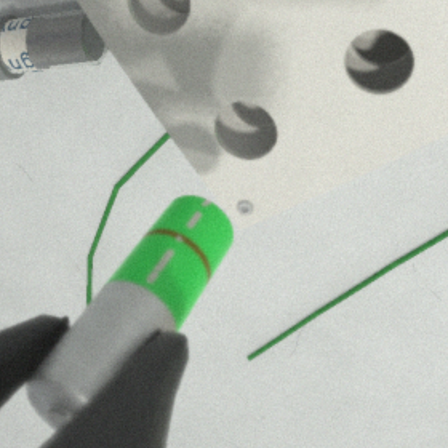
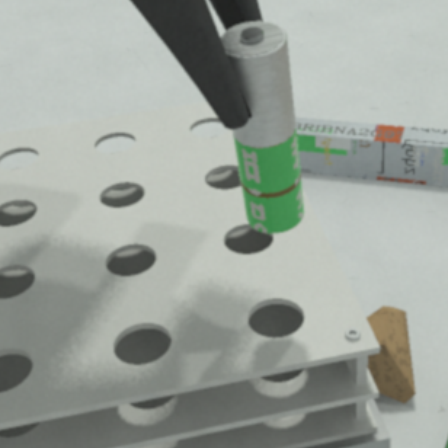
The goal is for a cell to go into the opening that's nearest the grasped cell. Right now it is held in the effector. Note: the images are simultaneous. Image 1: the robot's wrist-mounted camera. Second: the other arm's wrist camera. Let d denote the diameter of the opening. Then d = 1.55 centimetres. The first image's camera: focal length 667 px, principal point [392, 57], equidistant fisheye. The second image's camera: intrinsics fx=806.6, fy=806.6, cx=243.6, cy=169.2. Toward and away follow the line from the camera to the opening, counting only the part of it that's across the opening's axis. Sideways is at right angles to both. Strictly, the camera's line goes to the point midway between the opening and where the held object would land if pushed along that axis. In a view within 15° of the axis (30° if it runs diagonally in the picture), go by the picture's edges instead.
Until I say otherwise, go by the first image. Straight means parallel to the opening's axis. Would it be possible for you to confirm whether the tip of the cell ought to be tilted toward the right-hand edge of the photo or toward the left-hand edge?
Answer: It ought to be tilted toward the left-hand edge.
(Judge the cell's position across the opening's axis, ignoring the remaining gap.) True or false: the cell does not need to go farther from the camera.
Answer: True
